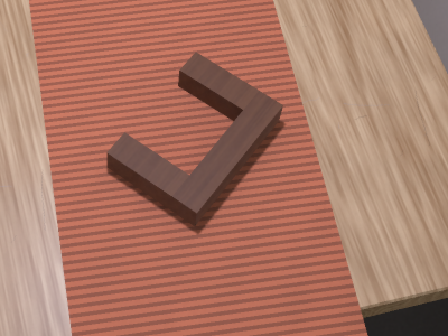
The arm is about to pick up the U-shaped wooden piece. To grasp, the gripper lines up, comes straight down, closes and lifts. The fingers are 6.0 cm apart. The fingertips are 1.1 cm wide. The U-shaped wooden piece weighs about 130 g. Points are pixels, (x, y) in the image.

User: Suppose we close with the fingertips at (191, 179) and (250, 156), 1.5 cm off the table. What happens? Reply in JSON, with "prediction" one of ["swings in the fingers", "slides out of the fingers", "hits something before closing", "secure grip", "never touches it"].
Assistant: {"prediction": "hits something before closing"}
